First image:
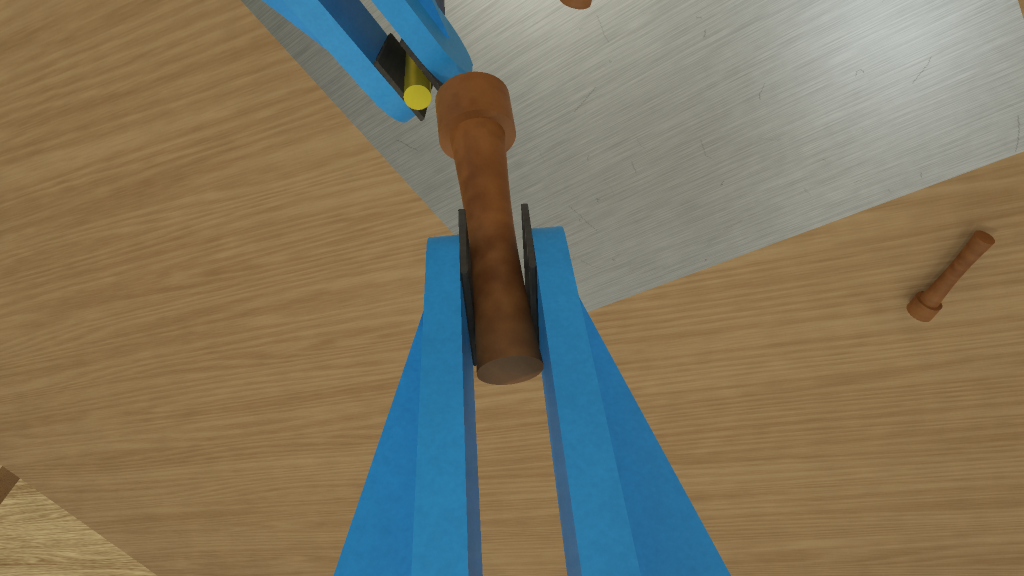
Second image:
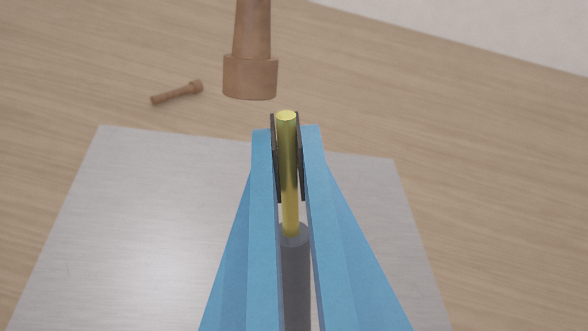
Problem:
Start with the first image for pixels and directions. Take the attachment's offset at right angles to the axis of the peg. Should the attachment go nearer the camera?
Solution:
No
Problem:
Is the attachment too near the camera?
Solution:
Yes
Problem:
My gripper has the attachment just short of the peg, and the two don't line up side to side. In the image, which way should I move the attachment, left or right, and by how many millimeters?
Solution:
Left, 10.4 mm
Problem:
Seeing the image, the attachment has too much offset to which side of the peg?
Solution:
The right
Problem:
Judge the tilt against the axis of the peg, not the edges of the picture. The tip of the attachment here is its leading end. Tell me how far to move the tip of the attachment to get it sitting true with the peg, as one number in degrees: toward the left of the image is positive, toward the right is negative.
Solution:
-3°
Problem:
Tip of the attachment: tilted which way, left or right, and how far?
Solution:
3° to the left
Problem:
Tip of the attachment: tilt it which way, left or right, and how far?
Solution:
3° to the right
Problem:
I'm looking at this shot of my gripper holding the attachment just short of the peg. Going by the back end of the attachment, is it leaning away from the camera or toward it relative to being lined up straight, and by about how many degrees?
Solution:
Away from the camera, 16°
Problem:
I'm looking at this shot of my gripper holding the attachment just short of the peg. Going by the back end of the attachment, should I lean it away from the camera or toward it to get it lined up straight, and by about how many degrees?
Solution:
Toward the camera, 16°
